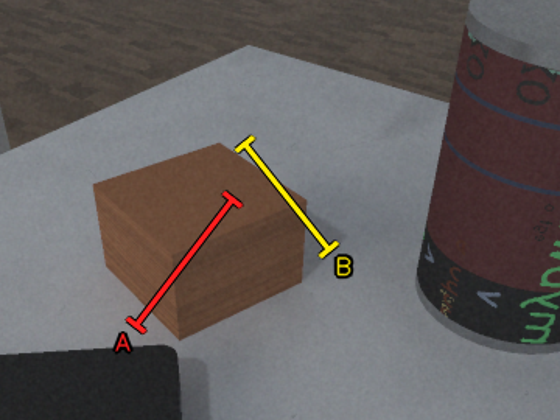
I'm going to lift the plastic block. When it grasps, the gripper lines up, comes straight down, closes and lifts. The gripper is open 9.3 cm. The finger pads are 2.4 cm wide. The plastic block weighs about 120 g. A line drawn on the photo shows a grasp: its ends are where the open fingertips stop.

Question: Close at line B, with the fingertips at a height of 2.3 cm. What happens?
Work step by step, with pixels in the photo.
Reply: Open fingertips: [244, 144] and [328, 249]
Way in: clear.
The fingers overlap it by 1.7 cm from their tips.
They meet a corner or a slope.
That's too steep for friction to hold.
Answer: It slips out as the fingers close.
